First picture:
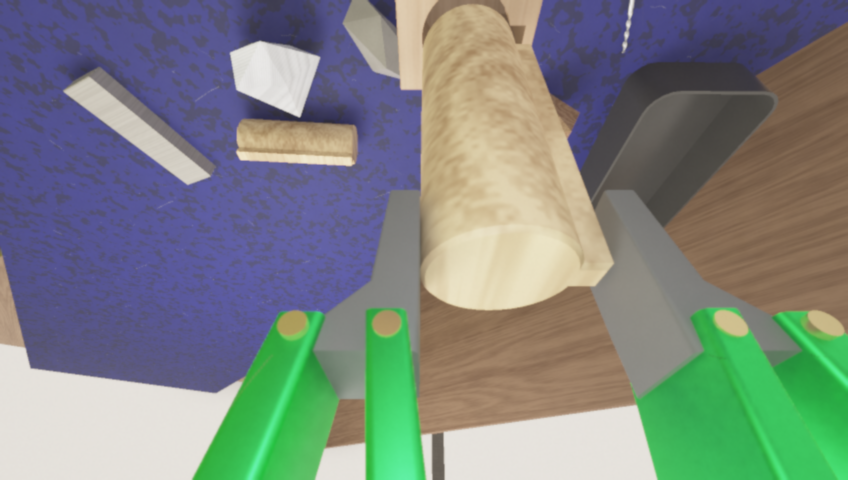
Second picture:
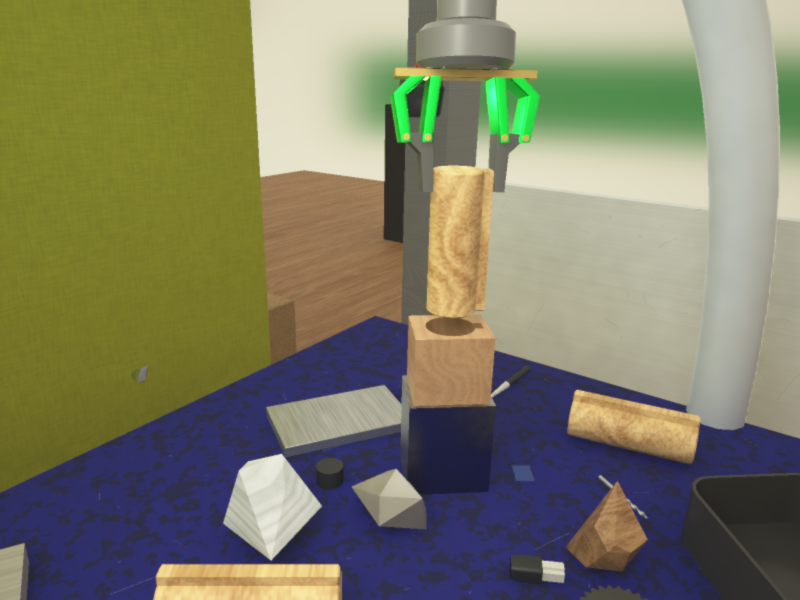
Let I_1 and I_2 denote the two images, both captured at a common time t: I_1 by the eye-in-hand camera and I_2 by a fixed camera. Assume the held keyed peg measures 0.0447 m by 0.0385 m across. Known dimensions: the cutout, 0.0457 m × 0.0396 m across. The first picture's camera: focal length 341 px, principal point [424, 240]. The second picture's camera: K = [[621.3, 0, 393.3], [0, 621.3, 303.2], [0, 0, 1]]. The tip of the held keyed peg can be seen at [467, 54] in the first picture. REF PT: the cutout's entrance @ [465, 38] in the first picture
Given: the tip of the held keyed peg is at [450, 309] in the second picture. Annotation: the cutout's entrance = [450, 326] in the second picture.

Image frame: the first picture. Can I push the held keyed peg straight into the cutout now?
Yes. It's lined up and straight, so push it straight in.
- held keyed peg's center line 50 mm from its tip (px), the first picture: [477, 126]
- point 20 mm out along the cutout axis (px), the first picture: [469, 61]
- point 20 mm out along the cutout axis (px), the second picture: [451, 302]
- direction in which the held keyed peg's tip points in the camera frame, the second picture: [-0.02, 0.94, 0.35]
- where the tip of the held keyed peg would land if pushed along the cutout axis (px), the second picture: [450, 326]
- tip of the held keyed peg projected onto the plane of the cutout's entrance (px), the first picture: [465, 39]
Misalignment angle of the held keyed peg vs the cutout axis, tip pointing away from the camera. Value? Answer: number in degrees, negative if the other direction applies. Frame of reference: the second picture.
0
